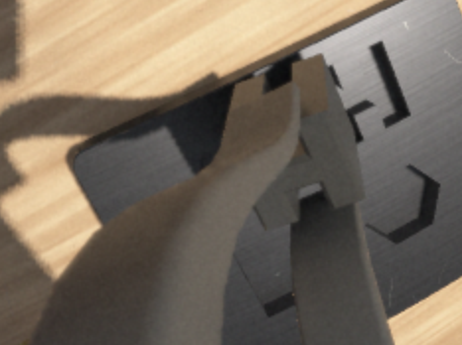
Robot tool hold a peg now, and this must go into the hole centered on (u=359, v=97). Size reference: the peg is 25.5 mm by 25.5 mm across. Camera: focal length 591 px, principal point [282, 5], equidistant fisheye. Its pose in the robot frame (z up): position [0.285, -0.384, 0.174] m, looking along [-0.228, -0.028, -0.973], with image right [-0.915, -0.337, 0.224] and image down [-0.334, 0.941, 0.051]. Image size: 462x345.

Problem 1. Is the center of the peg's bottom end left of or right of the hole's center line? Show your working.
Leading end at [295, 106], hole at [359, 97]
Gap along the axis ≈ 5.0 mm
Pushed straight in, it lands at [291, 102]
Its miss has a component of 68.8 px left
Scale that way ≈ 3.26 px/mm
Offset = 68.8 / 3.26 = 21.1 mm
Answer: Left

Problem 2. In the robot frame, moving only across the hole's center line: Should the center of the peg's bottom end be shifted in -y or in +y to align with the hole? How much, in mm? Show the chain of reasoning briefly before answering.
Move right ≈ 21.1 mm, along [-0.94, -0.35, 0.00]
Move down in the image ≈ -0.3 mm, along [-0.35, 0.94, 0.00]
y: 21.1 × -0.35 + -0.3 × 0.94 = -7.7 mm
Answer: 7.7 mm -y

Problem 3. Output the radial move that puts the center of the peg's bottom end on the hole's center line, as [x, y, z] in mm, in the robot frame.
[-19.7, -7.5, 0.0]

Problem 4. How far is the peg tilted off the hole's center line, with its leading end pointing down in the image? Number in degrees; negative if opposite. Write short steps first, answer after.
Leading end at [295, 106]
30 mm back along its center line: [295, 160]
If it were straight, that would be at [327, 133]
The difference has a component of 27.2 px down in the image
At about 4.05 px/mm, that's 27.2 / 4.05 = 6.7 mm
Its tail end leans asin(6.7 / 30) = 13° that way, so its leading end points up in the image
Answer: -13

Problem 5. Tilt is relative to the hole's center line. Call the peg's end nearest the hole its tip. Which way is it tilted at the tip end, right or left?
right

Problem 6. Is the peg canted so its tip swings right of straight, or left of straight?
Right

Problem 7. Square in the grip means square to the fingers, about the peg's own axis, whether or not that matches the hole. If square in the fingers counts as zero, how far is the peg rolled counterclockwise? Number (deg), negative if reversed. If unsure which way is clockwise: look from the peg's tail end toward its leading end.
-6
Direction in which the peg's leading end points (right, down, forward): [0.02, -0.28, 0.96]
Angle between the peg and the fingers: 0°
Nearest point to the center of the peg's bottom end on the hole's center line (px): [365, 101]
